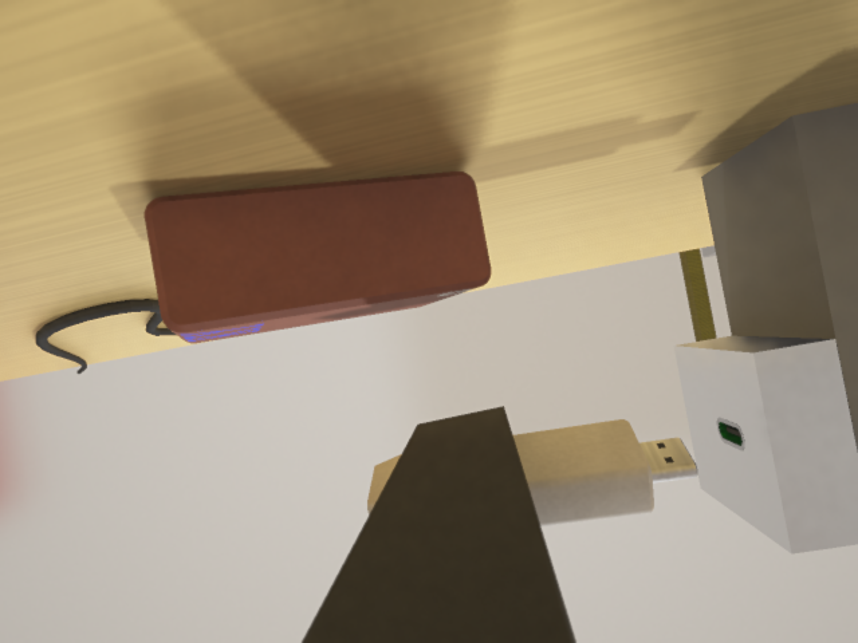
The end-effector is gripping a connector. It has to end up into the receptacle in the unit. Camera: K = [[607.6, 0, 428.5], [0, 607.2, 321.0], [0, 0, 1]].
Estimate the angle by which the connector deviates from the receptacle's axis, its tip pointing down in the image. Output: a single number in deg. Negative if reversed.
1
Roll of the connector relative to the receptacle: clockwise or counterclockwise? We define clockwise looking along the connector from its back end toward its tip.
Clockwise
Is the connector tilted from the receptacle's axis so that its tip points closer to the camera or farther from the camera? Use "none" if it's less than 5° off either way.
none
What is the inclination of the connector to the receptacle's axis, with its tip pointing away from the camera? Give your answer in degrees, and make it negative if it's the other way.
-2
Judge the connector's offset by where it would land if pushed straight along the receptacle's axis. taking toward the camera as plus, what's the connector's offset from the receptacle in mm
+3.0 mm
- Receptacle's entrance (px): [730, 433]
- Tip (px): [688, 456]
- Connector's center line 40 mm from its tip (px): [424, 492]
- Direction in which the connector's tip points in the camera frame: [0.98, -0.17, -0.12]
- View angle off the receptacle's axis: 70°
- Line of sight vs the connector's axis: 76°
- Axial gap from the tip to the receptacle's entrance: 7.8 mm
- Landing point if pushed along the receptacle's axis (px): [741, 447]
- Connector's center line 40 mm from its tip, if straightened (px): [424, 498]
